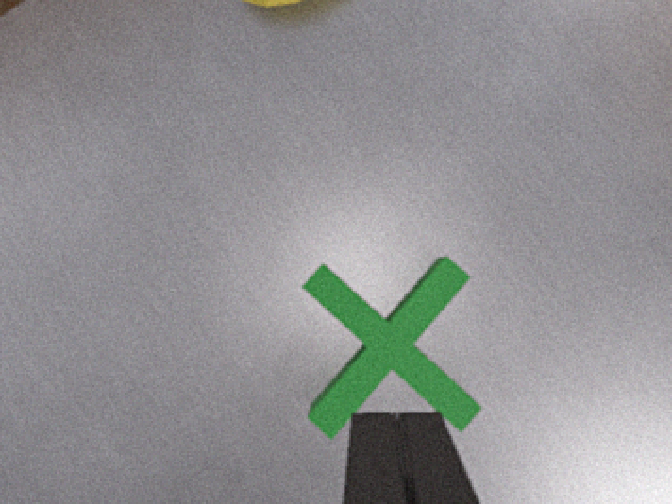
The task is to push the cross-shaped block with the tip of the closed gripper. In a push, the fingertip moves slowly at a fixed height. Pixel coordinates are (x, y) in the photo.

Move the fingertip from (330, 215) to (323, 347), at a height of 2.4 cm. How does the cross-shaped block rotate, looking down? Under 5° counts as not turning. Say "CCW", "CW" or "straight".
CCW

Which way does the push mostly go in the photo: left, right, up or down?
down
